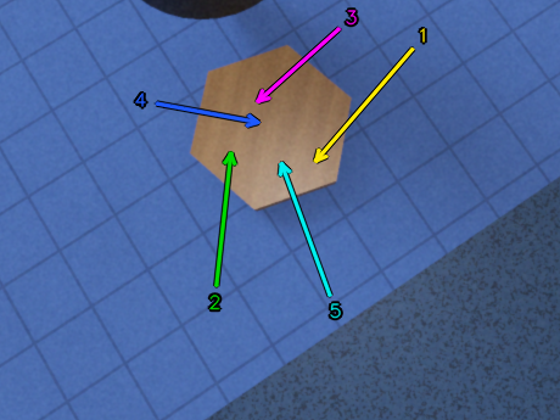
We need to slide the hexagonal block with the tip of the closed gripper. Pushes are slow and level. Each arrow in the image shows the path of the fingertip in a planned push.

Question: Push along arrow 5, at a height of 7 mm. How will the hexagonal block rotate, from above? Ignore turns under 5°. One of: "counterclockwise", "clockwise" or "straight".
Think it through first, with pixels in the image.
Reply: The push goes from (329, 295) to (281, 164).
In the image, it goes mostly up.
The center of mass is at (272, 128).
The push's line passes through the center of mass.
Pushing up, through the center of mass, slides it with almost no turn.
Answer: straight
